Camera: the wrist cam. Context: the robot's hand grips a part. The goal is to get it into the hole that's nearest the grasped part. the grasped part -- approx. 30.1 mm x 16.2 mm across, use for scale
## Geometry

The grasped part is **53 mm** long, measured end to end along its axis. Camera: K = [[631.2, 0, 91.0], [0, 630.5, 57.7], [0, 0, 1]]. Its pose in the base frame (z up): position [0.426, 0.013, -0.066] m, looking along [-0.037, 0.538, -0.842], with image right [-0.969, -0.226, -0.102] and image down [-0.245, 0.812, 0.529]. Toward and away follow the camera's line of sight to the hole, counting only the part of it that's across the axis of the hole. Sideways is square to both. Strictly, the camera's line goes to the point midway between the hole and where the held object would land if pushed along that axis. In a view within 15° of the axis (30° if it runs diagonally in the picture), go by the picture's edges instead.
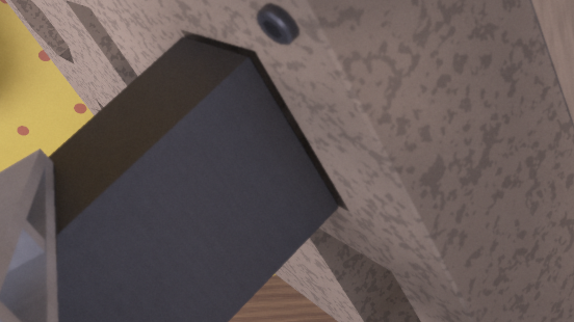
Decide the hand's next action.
It's lined up and straight, so push it straight in.
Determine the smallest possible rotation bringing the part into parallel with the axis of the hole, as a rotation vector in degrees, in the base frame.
[0, 0, 0]
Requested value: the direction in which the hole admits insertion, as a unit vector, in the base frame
[-0.57, -0.59, -0.58]
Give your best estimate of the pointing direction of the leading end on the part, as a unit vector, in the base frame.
[-0.57, -0.59, -0.58]
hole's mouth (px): [263, 119]
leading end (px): [261, 119]
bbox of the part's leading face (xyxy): [184, 35, 340, 205]
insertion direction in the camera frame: [0.74, -0.65, 0.19]
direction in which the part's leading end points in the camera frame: [0.74, -0.65, 0.19]
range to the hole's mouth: 9.8 cm
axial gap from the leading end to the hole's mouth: 0 mm
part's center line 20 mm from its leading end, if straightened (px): [165, 211]
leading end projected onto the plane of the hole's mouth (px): [262, 118]
